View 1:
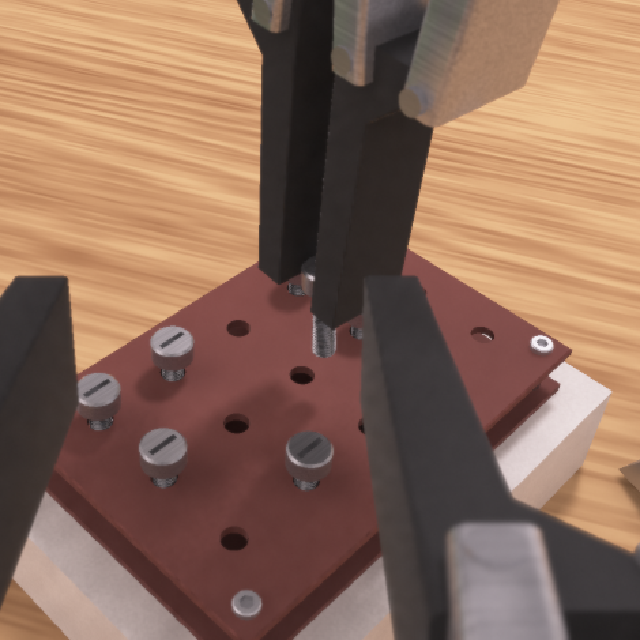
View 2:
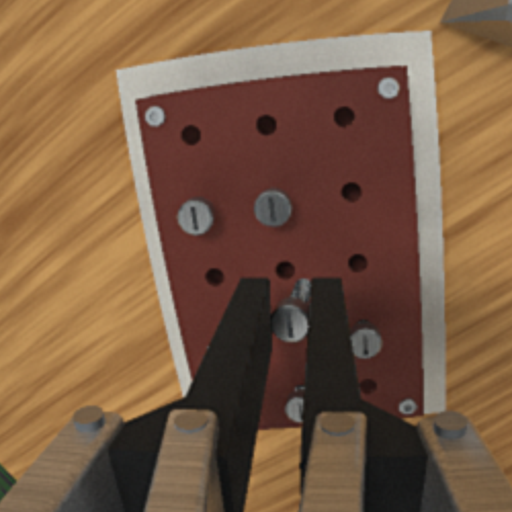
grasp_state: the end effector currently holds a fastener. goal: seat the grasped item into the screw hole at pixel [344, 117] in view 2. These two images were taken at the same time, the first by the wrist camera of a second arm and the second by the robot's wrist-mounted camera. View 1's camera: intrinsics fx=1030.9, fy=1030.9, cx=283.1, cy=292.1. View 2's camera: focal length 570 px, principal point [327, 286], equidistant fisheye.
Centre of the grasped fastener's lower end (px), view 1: [323, 351]
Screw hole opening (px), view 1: [482, 334]
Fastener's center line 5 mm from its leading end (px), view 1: [324, 333]
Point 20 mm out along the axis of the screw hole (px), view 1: [498, 272]
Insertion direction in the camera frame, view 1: [-0.05, 0.74, 0.68]
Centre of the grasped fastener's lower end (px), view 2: [304, 286]
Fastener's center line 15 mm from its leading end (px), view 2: [294, 310]
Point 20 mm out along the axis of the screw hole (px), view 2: [346, 125]
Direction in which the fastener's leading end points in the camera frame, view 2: [0.11, -0.38, 0.92]
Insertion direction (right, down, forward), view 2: [0.00, -0.39, 0.92]
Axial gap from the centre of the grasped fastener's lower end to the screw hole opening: 12.5 mm
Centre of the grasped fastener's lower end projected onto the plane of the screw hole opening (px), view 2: [305, 269]
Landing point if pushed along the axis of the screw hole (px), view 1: [319, 390]
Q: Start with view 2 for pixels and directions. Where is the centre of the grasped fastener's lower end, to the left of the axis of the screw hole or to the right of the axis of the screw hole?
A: Left
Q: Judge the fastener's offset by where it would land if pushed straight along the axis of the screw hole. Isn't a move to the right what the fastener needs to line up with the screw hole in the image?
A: Yes
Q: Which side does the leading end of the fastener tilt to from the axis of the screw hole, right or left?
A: Right
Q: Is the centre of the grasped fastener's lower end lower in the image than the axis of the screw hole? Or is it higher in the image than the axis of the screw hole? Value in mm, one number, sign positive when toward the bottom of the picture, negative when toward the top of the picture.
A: 43.1
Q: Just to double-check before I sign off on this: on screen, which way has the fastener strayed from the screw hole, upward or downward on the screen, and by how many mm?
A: Downward, 43.1 mm
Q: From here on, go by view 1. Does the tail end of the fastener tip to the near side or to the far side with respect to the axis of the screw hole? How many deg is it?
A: 4° to the far side
